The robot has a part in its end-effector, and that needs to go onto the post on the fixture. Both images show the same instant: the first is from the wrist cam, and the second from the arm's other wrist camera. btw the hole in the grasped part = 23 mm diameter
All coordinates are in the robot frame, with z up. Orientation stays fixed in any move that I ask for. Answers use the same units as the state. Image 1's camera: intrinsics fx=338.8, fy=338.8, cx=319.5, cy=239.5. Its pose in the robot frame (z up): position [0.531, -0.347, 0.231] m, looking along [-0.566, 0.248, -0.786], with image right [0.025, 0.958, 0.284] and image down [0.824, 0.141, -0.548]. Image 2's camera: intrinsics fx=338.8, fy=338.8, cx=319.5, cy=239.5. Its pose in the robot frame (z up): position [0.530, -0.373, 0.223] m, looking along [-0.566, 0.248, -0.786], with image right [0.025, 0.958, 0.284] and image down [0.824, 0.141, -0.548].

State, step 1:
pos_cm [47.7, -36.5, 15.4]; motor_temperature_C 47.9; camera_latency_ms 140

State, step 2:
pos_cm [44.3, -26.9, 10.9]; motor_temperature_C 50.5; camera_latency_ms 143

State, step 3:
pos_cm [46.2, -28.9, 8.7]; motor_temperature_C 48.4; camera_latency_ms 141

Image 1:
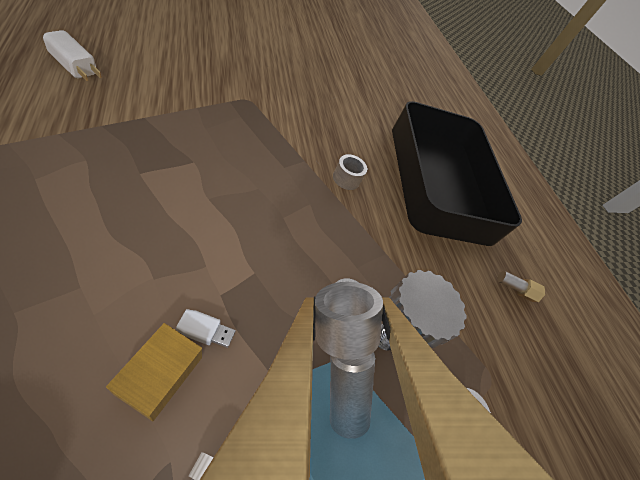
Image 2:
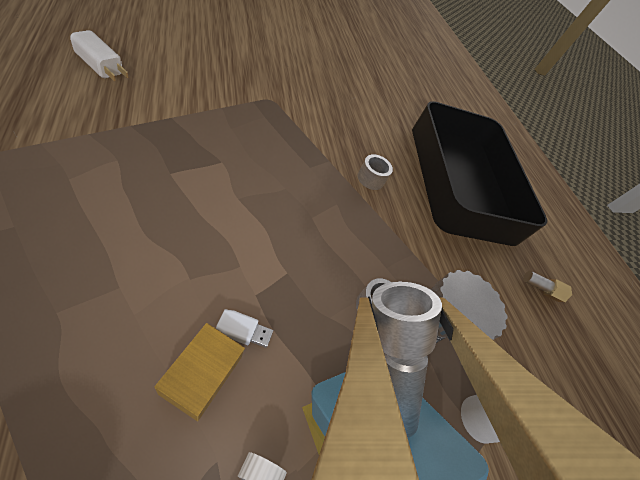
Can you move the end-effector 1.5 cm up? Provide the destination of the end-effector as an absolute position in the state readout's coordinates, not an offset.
[46.2, -28.9, 10.2]
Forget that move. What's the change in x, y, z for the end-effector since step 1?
[-1.5, 7.6, -6.7]
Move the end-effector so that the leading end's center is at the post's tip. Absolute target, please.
[46.7, -28.3, 7.7]
